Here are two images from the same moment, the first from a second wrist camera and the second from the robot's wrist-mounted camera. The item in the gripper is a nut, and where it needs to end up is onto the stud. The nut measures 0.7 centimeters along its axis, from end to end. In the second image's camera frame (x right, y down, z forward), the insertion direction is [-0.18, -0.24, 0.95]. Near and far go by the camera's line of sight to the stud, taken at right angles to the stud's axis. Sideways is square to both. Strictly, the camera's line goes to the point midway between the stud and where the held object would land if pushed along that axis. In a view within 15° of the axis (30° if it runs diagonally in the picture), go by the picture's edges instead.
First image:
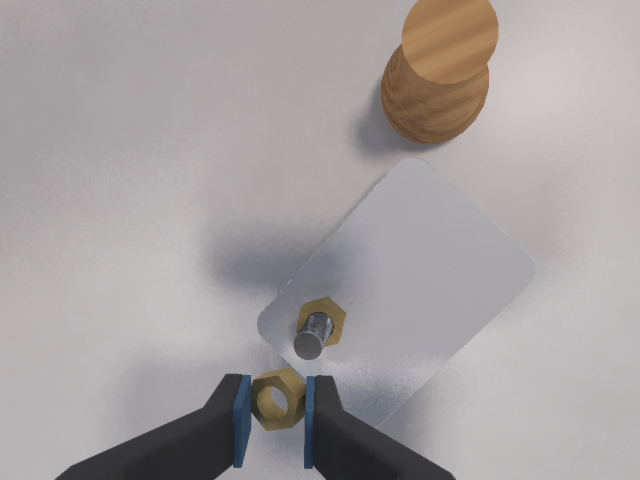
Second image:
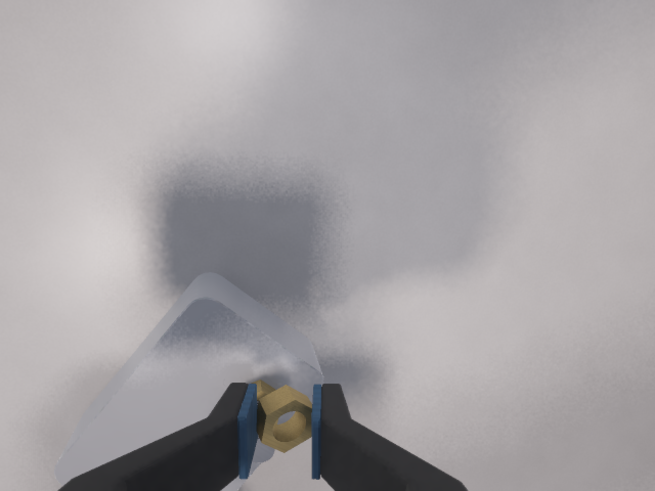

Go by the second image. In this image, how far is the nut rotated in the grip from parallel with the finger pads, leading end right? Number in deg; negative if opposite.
-23.5

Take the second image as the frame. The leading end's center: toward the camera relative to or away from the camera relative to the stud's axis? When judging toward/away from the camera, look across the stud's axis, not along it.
toward

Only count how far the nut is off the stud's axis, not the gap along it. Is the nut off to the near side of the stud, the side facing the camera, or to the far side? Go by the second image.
near

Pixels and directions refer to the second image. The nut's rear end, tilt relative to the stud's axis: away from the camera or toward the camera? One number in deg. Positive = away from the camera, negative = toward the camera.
5.1

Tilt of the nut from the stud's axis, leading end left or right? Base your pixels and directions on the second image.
left
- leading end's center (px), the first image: [285, 393]
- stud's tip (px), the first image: [307, 346]
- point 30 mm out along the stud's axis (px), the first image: [275, 401]
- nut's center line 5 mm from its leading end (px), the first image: [275, 400]
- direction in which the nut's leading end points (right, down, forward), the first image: [0.40, -0.05, 0.92]
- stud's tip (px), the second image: [260, 450]
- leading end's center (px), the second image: [280, 409]
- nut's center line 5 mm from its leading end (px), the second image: [287, 422]
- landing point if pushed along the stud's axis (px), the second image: [280, 406]
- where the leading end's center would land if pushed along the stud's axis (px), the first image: [286, 390]
